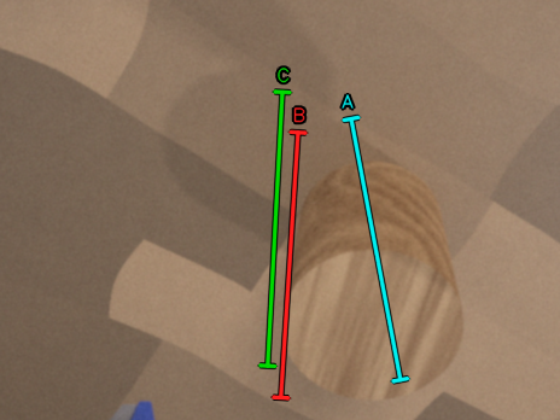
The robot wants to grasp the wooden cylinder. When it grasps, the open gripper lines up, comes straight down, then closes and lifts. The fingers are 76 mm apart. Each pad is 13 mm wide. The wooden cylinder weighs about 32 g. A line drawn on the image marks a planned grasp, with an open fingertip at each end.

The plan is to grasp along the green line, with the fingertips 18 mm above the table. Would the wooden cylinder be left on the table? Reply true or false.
true
